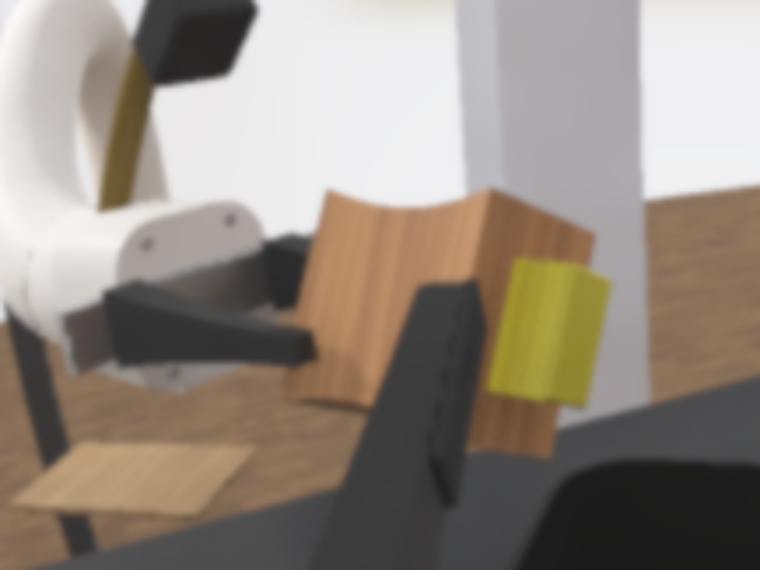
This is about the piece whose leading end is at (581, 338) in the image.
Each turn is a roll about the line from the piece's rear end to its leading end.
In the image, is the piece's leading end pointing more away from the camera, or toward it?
toward

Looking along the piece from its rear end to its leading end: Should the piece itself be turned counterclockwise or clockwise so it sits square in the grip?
clockwise

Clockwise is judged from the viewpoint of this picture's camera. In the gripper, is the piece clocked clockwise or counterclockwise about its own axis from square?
clockwise

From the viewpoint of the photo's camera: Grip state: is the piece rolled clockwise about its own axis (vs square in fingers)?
yes

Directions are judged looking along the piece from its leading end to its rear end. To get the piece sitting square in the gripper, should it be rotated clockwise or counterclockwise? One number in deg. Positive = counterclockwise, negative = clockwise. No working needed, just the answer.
+27
